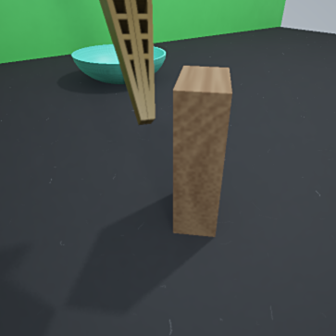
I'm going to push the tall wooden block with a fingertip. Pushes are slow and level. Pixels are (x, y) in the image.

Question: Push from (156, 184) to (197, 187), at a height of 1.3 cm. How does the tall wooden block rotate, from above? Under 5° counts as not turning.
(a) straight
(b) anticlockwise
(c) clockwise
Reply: c
